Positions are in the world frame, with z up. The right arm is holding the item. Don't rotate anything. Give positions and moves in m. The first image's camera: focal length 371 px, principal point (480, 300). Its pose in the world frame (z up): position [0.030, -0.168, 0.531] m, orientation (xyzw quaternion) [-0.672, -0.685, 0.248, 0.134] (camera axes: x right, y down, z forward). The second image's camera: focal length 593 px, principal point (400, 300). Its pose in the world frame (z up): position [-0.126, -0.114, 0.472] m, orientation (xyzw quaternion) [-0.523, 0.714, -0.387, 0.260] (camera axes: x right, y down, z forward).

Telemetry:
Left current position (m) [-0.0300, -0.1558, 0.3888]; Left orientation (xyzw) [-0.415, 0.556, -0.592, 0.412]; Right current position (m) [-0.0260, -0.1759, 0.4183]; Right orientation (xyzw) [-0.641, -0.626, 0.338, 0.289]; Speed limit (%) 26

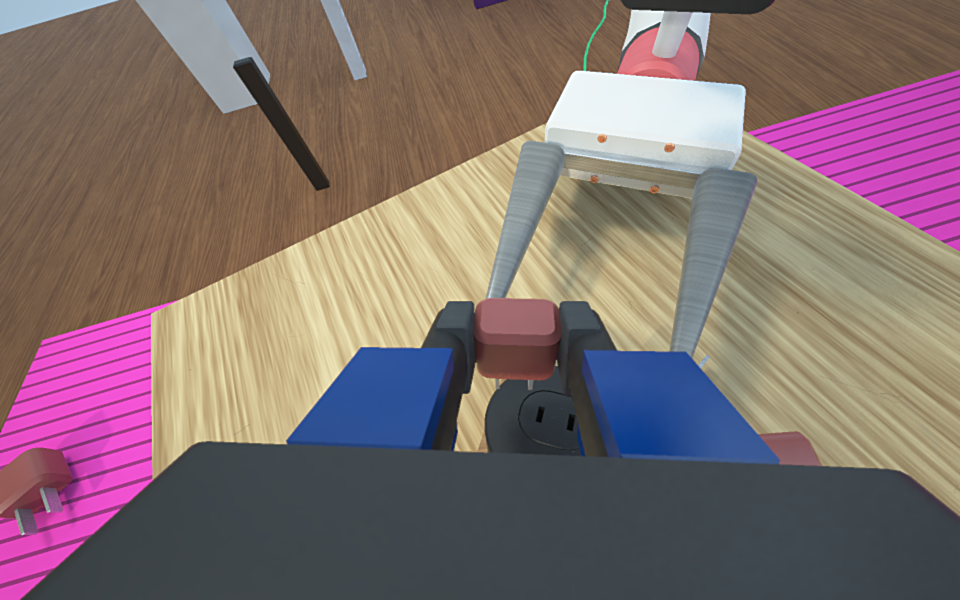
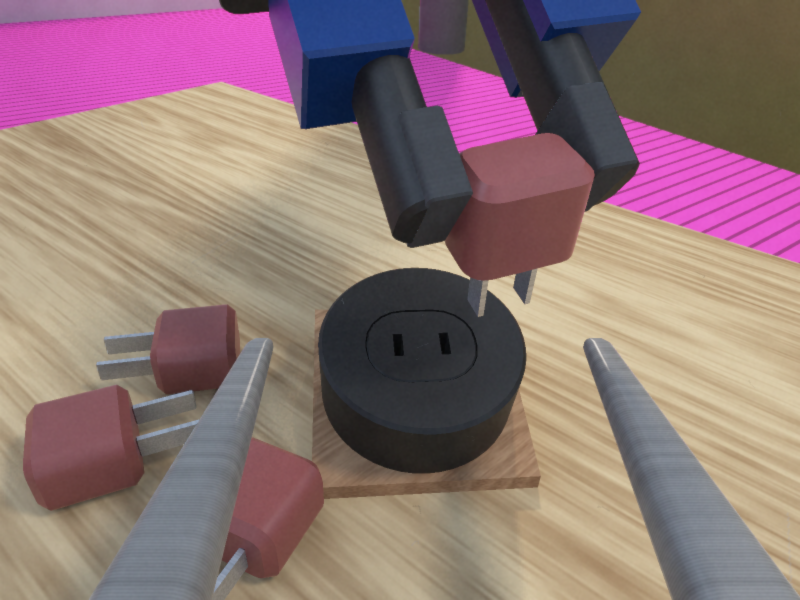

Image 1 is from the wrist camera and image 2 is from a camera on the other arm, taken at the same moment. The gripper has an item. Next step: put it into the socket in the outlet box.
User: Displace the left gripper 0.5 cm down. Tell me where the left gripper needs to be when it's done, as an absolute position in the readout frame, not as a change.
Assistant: [-0.0300, -0.1558, 0.3838]

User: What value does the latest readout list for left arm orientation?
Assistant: [-0.415, 0.556, -0.592, 0.412]

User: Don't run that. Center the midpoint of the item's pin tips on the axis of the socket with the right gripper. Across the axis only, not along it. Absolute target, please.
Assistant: [-0.0209, -0.1588, 0.4186]
